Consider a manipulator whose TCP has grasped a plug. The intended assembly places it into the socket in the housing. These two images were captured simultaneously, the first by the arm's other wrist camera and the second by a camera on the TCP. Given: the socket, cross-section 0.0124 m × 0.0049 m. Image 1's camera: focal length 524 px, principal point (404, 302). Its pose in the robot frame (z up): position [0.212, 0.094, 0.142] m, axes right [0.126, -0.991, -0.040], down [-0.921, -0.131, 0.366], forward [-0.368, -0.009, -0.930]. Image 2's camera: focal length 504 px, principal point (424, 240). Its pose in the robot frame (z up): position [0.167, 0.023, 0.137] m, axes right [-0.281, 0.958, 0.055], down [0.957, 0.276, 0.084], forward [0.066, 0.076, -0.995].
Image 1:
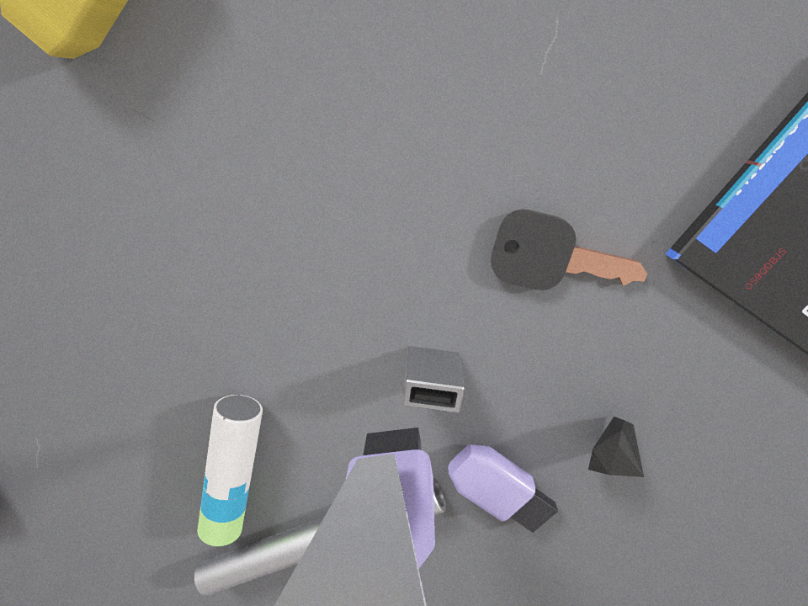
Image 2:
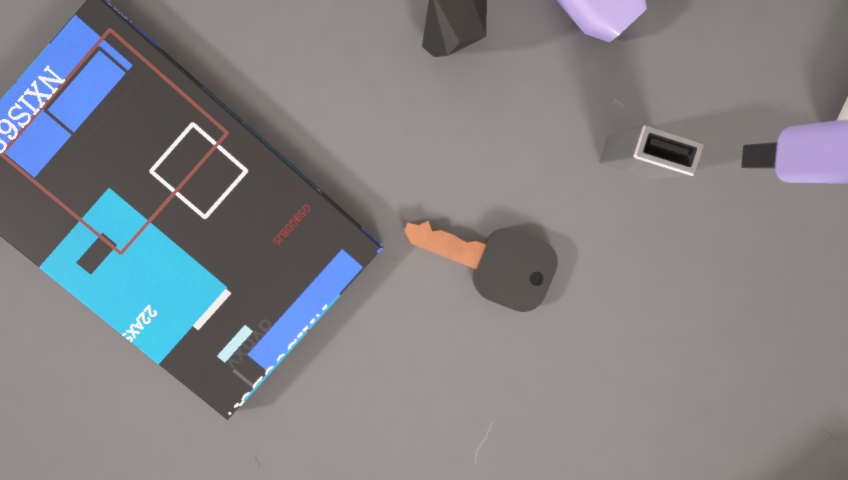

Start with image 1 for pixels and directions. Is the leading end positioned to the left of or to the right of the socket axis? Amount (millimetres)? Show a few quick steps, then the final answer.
Leading end at (393, 438), socket at (433, 397)
Gap along the axis ≈ 20.7 mm
Pushed straight in, it lands at (398, 391)
Its miss has a component of 35.0 px to the left
Scale that way ≈ 3.76 px/mm
Offset = 35.0 / 3.76 = 9.3 mm
=> Left, 9.3 mm
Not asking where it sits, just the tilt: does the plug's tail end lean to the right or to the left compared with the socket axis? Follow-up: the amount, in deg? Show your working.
Leading end at (393, 438)
10 mm back along its center line: (391, 464)
If it were straight, that would be at (391, 466)
The difference has a component of 0.3 px to the right
At about 4.73 px/mm, that's 0.3 / 4.73 = 0.1 mm
Its tail end leans asin(0.1 / 10) = 1° that way, so its leading end points to the left
=> Right, 1 degree
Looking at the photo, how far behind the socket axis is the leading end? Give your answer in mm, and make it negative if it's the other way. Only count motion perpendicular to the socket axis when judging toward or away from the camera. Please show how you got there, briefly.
Image 1: leading end at (393, 438), socket at (433, 397)
Image 2: leading end at (771, 156), socket at (670, 150)
Let g be the gap along the axis, d the offset away from image 1's camera, and s the offset to the right in image 1
s ≈ -9.3 mm
In image 1 it looks 9.1 mm out along the axis: 0.52 g + 0.85 d + 0.05 s = 9.1
In image 2 it looks 4.6 mm across the axis (down is positive): -0.94 d - 0.34 s = 4.6
Solving: g = 20.9 mm, d = -1.5 mm
=> -1.5
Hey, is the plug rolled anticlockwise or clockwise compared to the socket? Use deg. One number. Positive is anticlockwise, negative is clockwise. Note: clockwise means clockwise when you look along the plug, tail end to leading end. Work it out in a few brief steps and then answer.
Across its leading end, its midline runs from (368, 441) to (419, 435)
Matched to the socket, that would run from (368, 434) to (419, 441)
So it's rolled about 16° anticlockwise
=> 16
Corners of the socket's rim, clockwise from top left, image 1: (411, 386), (457, 392), (454, 408), (408, 402)
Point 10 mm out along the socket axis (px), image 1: (433, 418)
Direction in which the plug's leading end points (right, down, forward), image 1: [0.03, -0.32, 0.95]
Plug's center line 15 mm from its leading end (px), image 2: (836, 153)
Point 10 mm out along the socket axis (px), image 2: (695, 145)
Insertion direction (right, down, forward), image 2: [-0.05, -0.08, 0.99]
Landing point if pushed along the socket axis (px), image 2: (706, 163)
